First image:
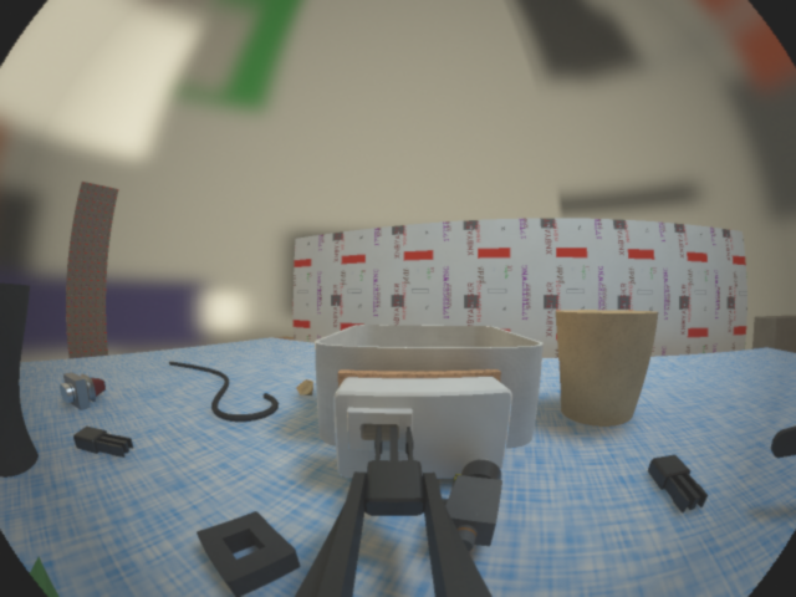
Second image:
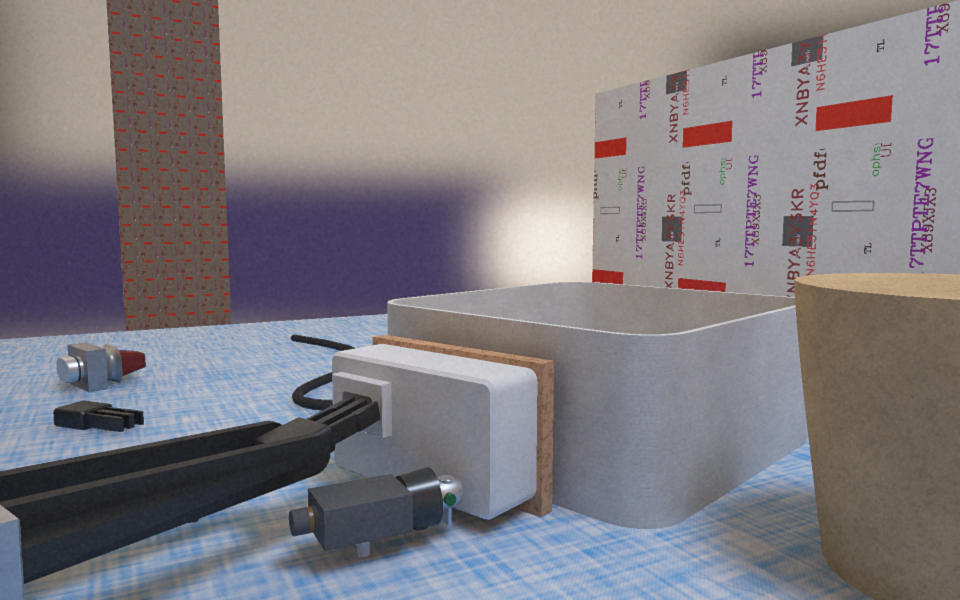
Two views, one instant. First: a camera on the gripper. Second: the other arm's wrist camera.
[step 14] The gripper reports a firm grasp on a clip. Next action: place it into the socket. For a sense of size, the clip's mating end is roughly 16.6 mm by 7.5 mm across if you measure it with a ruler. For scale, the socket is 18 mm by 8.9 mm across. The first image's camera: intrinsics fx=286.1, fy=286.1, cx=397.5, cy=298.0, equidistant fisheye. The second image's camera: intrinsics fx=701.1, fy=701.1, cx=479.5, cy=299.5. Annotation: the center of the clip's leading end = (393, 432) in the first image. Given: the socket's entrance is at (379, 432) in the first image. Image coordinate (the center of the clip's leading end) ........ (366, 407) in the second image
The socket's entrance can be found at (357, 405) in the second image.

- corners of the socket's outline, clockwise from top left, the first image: (360, 423), (399, 424), (399, 440), (360, 439)
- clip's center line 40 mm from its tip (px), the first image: (394, 498)
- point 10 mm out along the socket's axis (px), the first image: (378, 442)
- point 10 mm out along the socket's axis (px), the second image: (336, 410)
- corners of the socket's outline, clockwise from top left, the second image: (342, 390), (372, 397), (372, 420), (342, 412)
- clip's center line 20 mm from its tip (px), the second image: (326, 428)
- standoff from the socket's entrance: 1.0 mm
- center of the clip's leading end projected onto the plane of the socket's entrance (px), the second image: (368, 406)
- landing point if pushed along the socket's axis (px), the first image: (393, 432)
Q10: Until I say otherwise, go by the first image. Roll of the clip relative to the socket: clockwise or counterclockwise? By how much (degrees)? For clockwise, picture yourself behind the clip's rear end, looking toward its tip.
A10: 0 degrees
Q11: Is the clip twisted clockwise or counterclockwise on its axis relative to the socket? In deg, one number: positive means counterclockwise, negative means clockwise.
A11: 0
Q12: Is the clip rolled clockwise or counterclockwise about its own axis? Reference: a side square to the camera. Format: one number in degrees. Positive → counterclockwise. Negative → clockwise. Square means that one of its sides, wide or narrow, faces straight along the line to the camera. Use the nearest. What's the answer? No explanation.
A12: -1
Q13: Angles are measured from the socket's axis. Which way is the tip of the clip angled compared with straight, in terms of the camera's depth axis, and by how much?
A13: Toward the camera, 11°
